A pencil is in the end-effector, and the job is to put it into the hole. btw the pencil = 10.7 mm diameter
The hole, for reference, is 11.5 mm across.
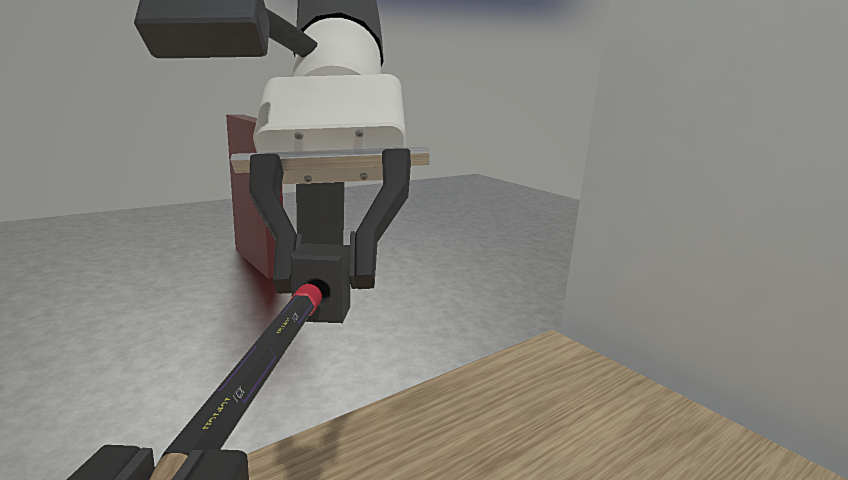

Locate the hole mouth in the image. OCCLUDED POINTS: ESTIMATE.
(316, 292)

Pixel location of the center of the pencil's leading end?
(309, 295)

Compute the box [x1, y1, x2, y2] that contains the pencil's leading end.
[299, 285, 319, 304]

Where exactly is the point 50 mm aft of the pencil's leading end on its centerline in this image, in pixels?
(272, 345)

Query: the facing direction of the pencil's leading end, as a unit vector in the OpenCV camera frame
[0.02, -0.22, 0.98]

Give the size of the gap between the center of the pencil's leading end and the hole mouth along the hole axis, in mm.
5.2 mm

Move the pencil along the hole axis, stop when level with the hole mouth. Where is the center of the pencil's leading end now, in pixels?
(312, 291)

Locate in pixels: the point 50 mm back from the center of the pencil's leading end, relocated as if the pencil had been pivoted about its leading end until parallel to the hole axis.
(272, 345)

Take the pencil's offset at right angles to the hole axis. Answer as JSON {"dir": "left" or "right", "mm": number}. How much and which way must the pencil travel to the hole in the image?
{"dir": "right", "mm": 1.8}
